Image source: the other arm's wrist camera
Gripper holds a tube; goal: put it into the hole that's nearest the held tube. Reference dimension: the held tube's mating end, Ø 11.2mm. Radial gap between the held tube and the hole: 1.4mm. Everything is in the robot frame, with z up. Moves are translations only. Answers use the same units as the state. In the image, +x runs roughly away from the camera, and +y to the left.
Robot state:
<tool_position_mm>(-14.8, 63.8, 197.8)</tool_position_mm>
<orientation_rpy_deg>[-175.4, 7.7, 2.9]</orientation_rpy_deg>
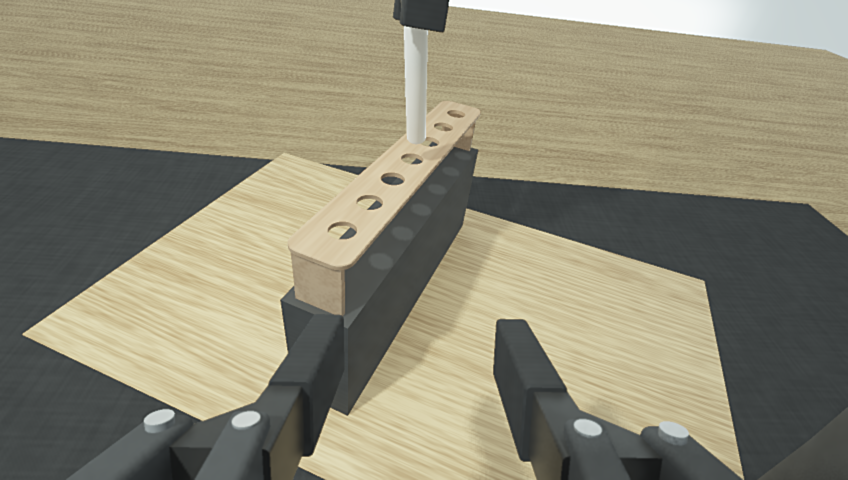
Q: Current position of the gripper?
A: (-14.8, 63.8, 197.8)
